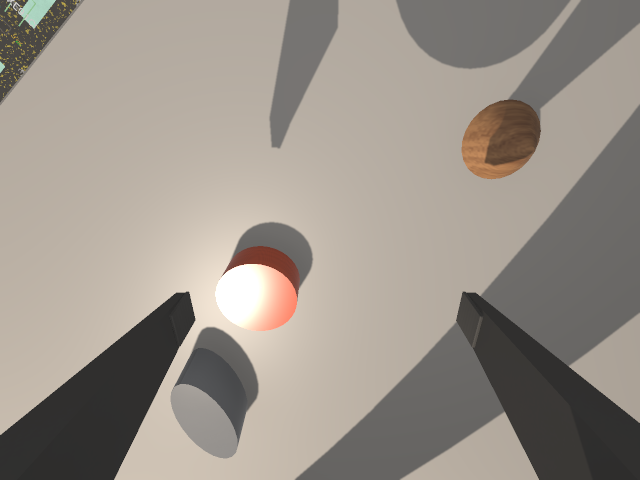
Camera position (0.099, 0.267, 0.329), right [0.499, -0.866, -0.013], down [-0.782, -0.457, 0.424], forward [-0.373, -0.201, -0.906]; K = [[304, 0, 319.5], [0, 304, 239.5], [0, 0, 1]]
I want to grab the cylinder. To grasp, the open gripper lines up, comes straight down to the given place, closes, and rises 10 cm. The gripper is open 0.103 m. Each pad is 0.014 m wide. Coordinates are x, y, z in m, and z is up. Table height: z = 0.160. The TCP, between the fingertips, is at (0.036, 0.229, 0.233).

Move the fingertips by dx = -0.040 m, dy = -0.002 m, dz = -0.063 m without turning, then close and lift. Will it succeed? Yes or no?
Yes

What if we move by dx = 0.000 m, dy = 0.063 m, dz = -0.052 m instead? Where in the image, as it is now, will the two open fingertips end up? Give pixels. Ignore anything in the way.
(115, 190) and (319, 189)

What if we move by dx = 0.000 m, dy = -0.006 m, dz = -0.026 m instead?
(225, 275) and (446, 275)
